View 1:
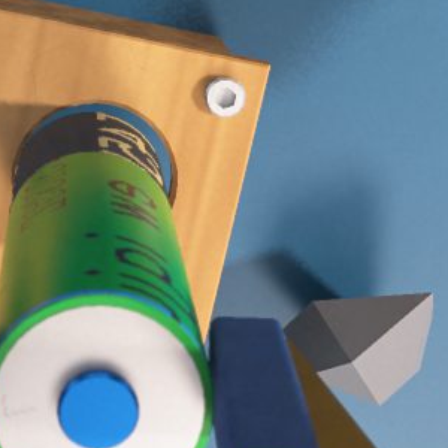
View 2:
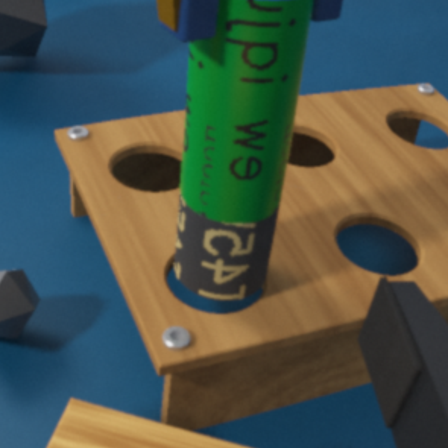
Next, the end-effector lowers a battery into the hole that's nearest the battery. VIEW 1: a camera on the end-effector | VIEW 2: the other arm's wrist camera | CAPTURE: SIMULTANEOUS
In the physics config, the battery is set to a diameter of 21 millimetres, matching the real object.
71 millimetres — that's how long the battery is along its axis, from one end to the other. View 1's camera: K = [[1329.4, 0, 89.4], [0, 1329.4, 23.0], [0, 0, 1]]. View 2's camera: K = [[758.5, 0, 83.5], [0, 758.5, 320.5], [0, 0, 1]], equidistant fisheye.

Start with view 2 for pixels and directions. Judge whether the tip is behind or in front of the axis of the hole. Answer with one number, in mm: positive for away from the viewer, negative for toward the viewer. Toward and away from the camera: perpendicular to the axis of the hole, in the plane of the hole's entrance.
0
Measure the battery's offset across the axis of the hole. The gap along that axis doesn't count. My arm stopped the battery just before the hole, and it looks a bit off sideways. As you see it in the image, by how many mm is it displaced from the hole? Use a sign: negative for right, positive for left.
-1 mm
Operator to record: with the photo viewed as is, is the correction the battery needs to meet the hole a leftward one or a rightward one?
Leftward
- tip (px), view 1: (88, 183)
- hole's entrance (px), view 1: (94, 180)
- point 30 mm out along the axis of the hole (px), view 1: (98, 250)
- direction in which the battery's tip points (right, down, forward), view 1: [-0.01, -0.17, 0.99]
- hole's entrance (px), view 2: (215, 276)
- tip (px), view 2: (220, 268)
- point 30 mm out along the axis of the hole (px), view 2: (229, 167)
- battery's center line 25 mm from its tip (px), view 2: (232, 178)
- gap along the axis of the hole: 2 mm
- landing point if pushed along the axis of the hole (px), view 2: (219, 275)
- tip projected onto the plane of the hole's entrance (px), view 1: (88, 179)
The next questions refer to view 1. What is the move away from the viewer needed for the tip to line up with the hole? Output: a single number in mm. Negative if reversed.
0
